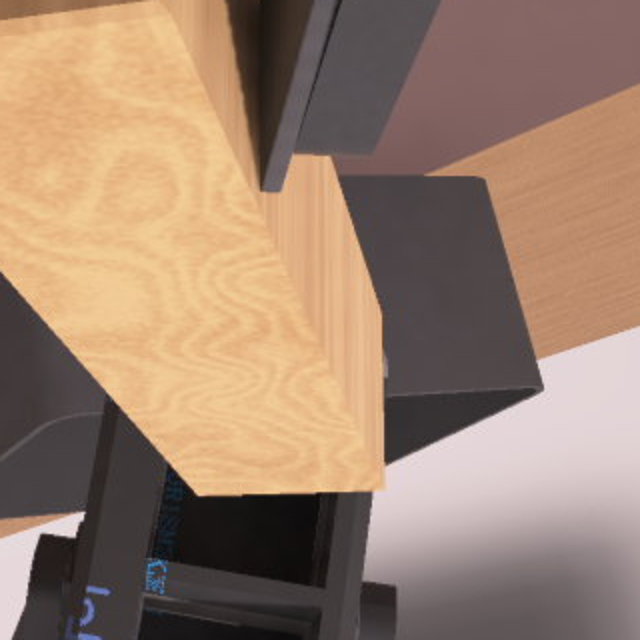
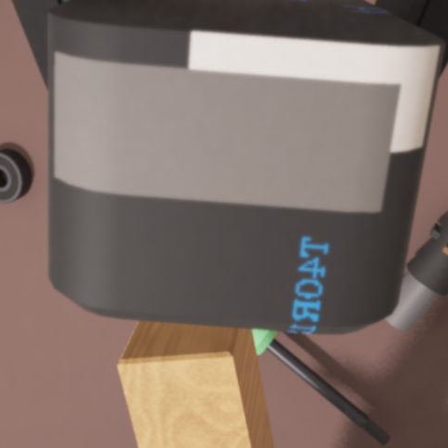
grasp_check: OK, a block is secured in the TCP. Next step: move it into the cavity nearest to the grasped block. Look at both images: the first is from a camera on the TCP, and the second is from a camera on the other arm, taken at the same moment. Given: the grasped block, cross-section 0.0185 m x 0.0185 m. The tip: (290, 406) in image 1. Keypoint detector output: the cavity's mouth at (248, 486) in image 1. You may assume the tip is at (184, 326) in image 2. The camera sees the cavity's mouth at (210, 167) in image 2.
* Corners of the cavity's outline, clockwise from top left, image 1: (174, 388), (348, 417), (325, 589), (145, 557)
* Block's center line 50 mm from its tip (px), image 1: (174, 197)
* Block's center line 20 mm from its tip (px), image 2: (206, 425)
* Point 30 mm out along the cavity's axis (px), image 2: (196, 340)
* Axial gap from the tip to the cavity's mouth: 29 mm
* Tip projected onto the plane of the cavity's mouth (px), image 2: (196, 161)
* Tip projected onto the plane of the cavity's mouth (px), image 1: (268, 473)

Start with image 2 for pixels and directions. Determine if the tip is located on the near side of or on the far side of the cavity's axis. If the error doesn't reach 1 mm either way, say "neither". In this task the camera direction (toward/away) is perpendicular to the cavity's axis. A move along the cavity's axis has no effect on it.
Far side

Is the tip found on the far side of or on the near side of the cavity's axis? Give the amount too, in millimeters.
Far side, 2 mm

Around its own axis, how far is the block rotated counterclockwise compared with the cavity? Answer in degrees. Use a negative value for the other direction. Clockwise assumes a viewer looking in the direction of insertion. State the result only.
8

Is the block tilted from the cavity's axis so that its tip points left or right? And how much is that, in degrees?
Left, 15°

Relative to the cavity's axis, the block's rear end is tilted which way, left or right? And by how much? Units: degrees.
Right, 15°

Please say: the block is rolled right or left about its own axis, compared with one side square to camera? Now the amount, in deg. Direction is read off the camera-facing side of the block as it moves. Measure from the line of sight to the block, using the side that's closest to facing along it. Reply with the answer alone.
Left, 17°

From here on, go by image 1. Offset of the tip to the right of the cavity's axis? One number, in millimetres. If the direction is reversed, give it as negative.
3

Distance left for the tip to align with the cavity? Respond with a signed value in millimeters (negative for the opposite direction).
3

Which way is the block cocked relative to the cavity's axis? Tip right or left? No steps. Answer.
Right

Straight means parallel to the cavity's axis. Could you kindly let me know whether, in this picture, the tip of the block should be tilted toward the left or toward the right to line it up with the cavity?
The tip should be tilted toward the left.
